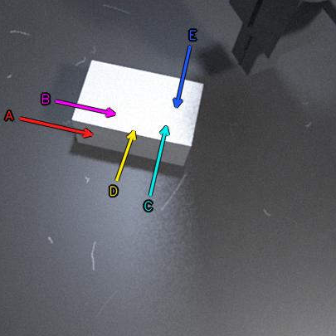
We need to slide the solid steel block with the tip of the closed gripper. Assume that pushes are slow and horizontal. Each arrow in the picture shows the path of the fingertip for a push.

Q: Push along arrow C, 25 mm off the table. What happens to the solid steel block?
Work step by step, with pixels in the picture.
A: The push goes from [150, 195] to [166, 127].
In the picture, it goes mostly up.
The center of mass is at [138, 114]. Projected to the push's height, it's at [139, 106].
The push's line passes right of the center of mass.
Pushing up, right of the center of mass, turns it counterclockwise.
Answer: It slides, and turns counterclockwise by about 25° (seen from above).
